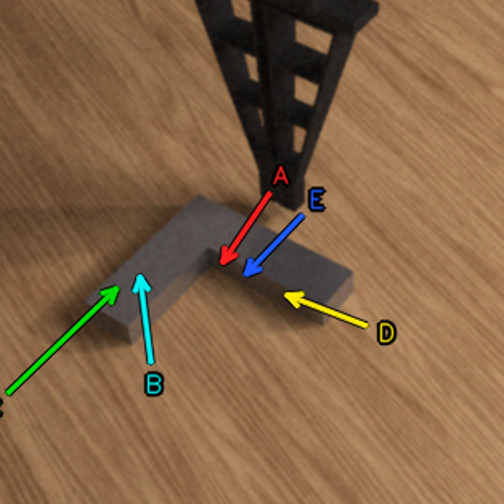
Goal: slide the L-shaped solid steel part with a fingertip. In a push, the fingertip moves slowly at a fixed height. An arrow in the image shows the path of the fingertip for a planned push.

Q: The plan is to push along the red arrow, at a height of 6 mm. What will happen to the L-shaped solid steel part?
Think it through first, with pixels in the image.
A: The push goes from (269, 193) to (223, 262).
In the image, it goes mostly down.
The center of mass is at (216, 267).
The push's line passes through the center of mass.
Pushing down, through the center of mass, slides it with almost no turn.
Answer: It slides along with almost no turn.
